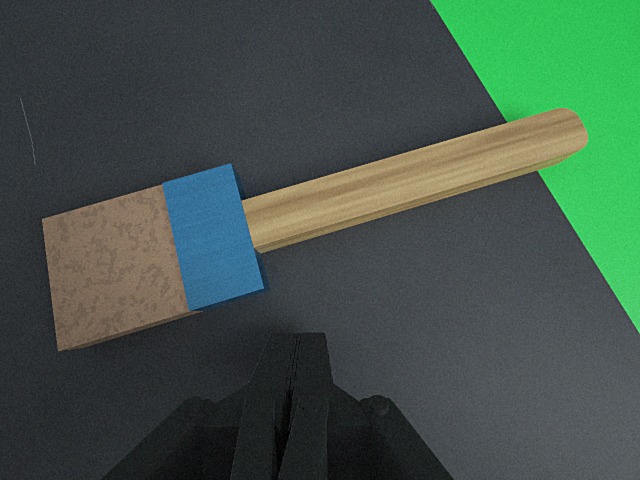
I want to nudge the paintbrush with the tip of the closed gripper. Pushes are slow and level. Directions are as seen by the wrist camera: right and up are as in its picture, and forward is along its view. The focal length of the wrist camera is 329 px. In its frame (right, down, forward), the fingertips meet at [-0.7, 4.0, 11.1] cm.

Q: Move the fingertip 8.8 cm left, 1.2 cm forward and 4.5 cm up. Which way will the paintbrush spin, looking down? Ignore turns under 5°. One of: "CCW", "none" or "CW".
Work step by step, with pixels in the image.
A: The push goes from [298, 358] to [65, 227].
In the image, it goes mostly left.
The center of mass is at [268, 222].
The push's line passes below the center of mass.
Pushing left, below the center of mass, turns it clockwise.
Answer: CW
